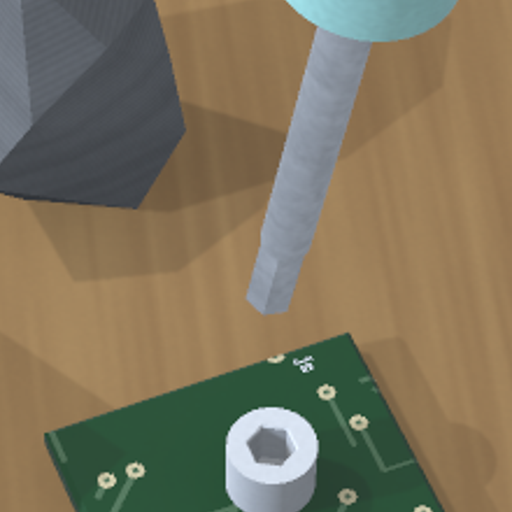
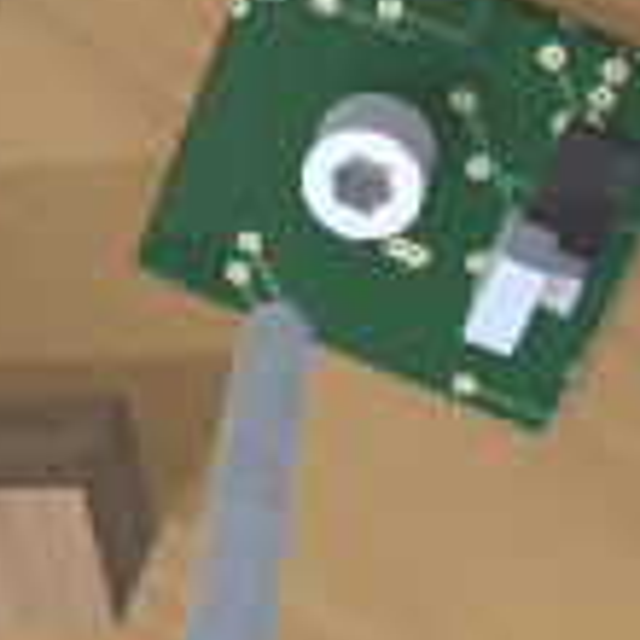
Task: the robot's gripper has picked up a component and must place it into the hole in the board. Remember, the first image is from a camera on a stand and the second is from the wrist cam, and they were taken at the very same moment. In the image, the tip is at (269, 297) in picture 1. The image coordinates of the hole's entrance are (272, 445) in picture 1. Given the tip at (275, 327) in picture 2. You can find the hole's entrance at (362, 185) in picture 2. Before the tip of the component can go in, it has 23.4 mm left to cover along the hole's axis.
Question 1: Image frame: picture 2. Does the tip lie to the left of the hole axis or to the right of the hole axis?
left
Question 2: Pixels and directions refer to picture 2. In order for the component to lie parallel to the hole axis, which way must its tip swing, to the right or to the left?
right
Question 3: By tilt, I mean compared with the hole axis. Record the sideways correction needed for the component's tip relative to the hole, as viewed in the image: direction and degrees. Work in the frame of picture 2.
Right, 5.9°
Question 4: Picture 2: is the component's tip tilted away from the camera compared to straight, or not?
yes
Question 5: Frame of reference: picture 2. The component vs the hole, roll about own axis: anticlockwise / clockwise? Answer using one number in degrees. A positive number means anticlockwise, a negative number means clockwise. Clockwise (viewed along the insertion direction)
21.9
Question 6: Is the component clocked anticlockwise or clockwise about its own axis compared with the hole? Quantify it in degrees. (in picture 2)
21.9° anticlockwise
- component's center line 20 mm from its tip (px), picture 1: (303, 179)
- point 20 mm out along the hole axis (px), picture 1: (277, 333)
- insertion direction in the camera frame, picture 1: [-0.01, 0.54, 0.84]
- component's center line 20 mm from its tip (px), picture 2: (252, 477)
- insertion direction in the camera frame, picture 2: [0.13, -0.43, 0.90]
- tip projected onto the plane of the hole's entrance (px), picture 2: (336, 175)
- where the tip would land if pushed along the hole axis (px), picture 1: (263, 429)
